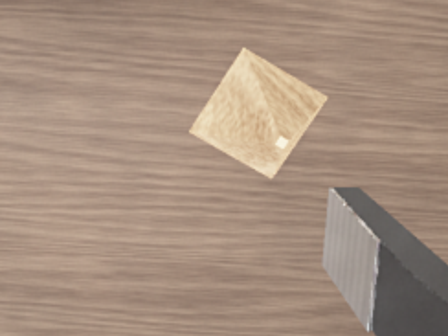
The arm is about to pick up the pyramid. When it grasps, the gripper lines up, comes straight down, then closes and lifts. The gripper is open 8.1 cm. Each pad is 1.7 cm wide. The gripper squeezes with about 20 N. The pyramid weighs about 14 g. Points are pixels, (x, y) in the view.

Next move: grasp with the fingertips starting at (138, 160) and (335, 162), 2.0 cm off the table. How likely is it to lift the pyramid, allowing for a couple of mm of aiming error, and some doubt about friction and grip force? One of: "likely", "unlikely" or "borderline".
unlikely
